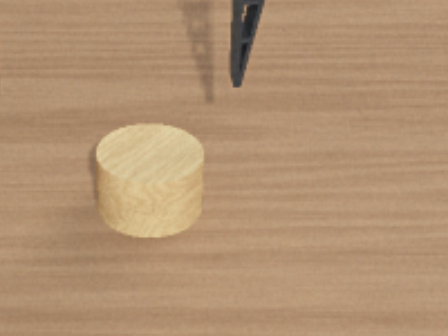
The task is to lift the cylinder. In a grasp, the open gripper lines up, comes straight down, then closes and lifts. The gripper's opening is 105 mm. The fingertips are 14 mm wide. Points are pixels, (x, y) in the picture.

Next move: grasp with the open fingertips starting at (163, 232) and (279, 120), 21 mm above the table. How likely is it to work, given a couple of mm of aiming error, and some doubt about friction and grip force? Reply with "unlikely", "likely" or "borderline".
unlikely
